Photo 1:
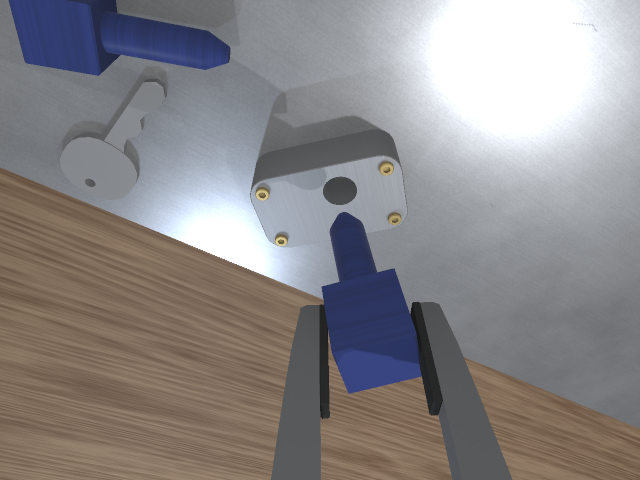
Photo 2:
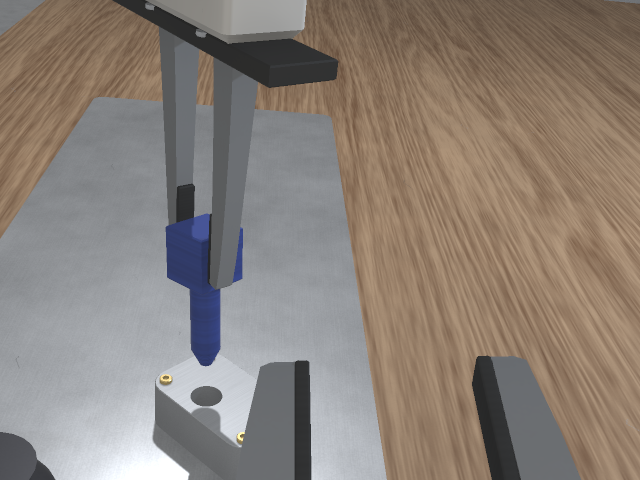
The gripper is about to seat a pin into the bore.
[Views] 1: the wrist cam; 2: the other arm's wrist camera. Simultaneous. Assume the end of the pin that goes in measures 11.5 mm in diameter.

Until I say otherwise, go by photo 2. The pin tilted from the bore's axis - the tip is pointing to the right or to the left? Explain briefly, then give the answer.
Tip at (206, 362)
50 mm back along its center line: (204, 245)
If it were straight, that would be at (210, 251)
The difference has a component of 5.8 px to the left
At about 2.78 px/mm, that's 5.8 / 2.78 = 2.1 mm
Its tail end leans asin(2.1 / 50) = 2° that way, so its tip points to the right
Final answer: Right

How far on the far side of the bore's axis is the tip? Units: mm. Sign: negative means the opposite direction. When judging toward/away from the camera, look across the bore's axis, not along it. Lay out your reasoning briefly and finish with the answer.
Photo 2: tip at (206, 362), bore at (206, 396)
Photo 1: tip at (343, 217), bore at (340, 191)
Let g be the gap along the axis, d the offset away from photo 2's camera, and s the offset to the right in photo 2
s ≈ -0.7 mm
In photo 2 it looks 12.7 mm out along the axis: 0.77 g + 0.64 d = 12.7
In photo 1 it looks 0.6 mm across the axis (right is positive): 0.83 d - 0.55 s = 0.6
Solving: g = 16.3 mm, d = 0.3 mm
Final answer: 0.3

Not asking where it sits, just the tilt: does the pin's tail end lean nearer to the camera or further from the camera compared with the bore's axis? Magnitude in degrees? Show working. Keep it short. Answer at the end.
Tip at (206, 362)
50 mm back along its center line: (204, 245)
If it were straight, that would be at (210, 251)
The difference has a component of 6.8 px further from the camera
At about 1.35 px/mm, that's 6.8 / 1.35 = 5.0 mm
Its tail end leans asin(5.0 / 50) = 6° that way, so its tip points nearer to the camera
Final answer: Further, 6°
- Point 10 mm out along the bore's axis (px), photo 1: (341, 207)
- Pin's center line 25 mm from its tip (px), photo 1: (356, 270)
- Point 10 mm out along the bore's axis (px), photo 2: (207, 376)
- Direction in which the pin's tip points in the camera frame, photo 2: [-0.05, 0.92, 0.39]
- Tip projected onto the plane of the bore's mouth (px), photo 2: (204, 395)
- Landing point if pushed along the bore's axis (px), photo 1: (341, 190)

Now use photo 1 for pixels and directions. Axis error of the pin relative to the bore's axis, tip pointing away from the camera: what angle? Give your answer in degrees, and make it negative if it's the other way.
-1

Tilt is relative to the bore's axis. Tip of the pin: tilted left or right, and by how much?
Left by 6°

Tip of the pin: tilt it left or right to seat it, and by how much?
Right by 6°
